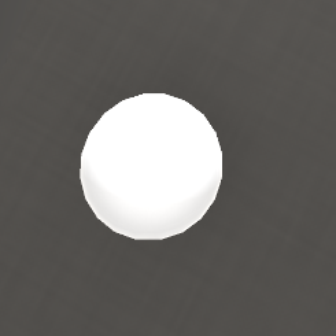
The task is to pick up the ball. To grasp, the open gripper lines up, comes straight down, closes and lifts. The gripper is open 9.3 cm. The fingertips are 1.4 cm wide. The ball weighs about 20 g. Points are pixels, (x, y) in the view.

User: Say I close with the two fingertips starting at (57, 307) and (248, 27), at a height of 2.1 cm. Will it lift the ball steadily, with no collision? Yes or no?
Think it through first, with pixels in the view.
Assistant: Way in: clear.
The fingers overlap it by 1.9 cm from their tips.
Width at the pads: 3.9 cm
Once gripped, the pads press on it about 10° from head-on.
Weight: about 20 g
Center of mass: (152, 164), 0.1 cm horizontally from the middle of where it's gripped
The pads can hold that.
Answer: Yes
